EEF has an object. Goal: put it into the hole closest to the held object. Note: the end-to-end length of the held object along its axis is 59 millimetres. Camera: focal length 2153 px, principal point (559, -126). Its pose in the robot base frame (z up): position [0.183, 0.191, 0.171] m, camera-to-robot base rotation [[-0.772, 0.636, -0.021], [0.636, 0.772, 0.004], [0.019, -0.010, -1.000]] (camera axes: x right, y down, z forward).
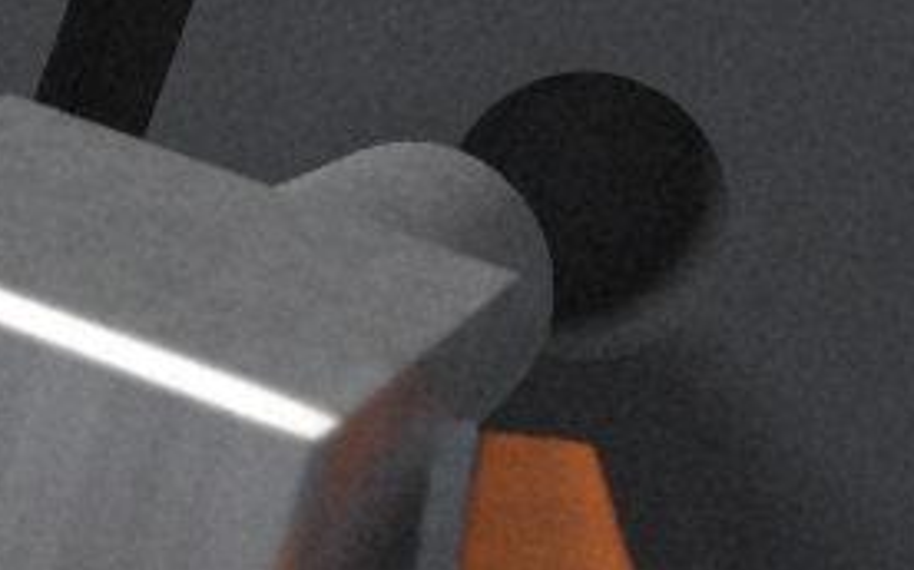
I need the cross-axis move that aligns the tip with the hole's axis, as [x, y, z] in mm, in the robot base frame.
[-9.2, 4.6, 0.0]
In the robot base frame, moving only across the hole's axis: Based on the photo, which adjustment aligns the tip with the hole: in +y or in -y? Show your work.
Move right ≈ 10.0 mm, along [-0.77, 0.64, 0.00]
Move down in the image ≈ -2.3 mm, along [0.64, 0.77, 0.00]
y: 10.0 × 0.64 + -2.3 × 0.77 = 4.6 mm
Answer: +y
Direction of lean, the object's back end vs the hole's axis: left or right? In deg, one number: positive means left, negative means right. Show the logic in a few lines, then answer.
Tip at (414, 284)
30 mm back along its center line: (224, 415)
If it were straight, that would be at (379, 411)
The difference has a component of 156.8 px left
At about 23.54 px/mm, that's 156.8 / 23.54 = 6.7 mm
Its back end leans asin(6.7 / 30) = 13° that way, so its tip points right
Answer: 13
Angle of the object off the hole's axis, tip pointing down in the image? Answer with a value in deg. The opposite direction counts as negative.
-1
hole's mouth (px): (585, 215)
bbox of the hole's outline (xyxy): [441, 71, 729, 360]
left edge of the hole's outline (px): (441, 216)
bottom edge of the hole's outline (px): (585, 360)
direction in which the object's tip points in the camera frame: [0.20, 0.00, 0.98]
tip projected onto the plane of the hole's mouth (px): (422, 253)
